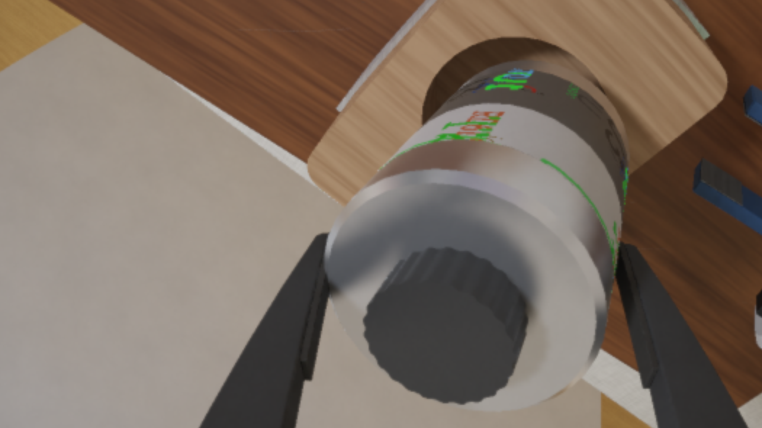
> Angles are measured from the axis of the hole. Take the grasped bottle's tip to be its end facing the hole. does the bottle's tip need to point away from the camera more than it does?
no
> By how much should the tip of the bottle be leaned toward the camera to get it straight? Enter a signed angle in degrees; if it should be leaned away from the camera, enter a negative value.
4°
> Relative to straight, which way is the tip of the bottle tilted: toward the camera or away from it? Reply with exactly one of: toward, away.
away
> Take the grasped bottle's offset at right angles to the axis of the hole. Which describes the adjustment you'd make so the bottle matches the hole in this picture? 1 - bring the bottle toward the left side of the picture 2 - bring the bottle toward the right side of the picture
1
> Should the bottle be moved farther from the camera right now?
No
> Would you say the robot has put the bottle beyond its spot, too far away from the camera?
Yes
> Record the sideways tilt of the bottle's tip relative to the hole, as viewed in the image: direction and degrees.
Right, 9°
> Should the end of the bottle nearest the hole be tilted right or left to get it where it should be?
left
